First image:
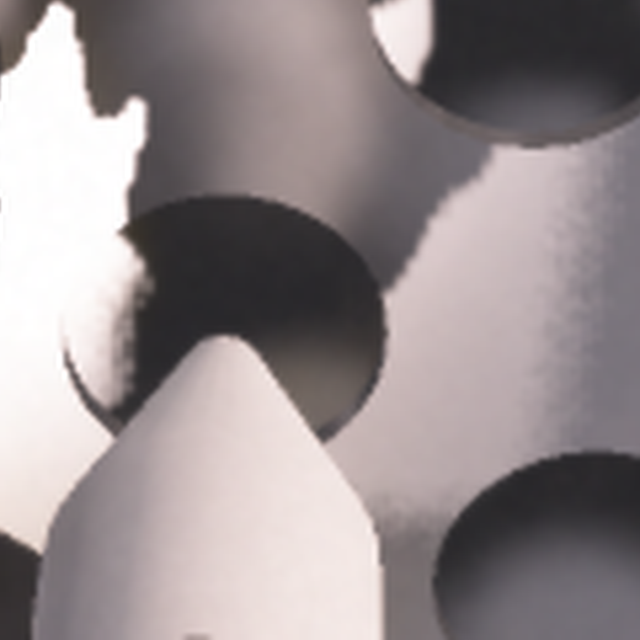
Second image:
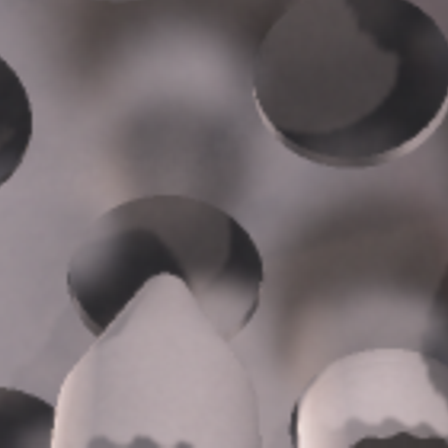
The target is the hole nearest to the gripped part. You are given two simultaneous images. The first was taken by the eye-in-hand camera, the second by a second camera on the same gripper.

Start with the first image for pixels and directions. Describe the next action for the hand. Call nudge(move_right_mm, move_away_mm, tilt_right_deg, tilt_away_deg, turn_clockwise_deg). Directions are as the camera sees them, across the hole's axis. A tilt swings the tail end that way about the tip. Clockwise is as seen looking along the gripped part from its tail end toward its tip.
nudge(0.0, -0.4, 0, 0, 0)
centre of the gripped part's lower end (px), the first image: (222, 368)
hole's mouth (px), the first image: (224, 336)
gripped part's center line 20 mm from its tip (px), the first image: (208, 614)
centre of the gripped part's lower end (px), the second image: (165, 293)
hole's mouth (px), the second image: (165, 279)
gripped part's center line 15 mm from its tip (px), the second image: (158, 400)
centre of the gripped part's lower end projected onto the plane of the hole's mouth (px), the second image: (166, 276)
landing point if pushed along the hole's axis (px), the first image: (224, 341)
